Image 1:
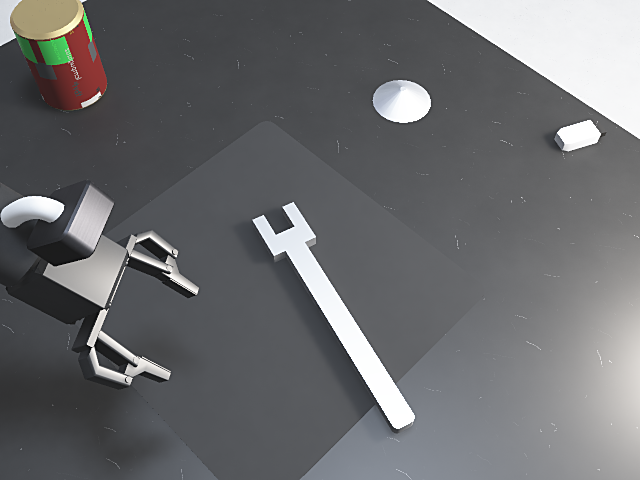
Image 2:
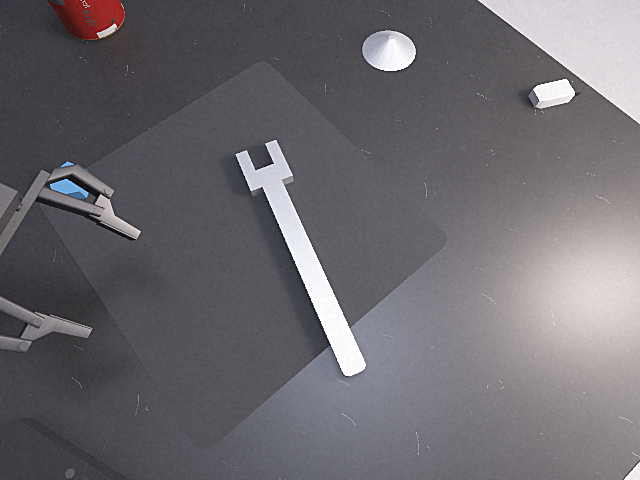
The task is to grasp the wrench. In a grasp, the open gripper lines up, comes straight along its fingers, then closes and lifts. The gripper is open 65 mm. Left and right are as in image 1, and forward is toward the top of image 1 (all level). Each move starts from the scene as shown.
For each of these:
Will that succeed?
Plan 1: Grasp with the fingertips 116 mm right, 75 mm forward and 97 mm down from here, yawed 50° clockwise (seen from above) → Yes.
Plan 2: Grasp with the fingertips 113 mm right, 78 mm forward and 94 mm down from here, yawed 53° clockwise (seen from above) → Yes.
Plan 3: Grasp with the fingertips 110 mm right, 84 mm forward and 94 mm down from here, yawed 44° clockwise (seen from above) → Yes.
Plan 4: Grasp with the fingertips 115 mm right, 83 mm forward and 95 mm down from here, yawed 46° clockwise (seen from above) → Yes.
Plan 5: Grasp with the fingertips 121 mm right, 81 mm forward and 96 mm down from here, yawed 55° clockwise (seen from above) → Yes.
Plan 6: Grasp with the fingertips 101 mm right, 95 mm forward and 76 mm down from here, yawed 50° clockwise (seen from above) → No.
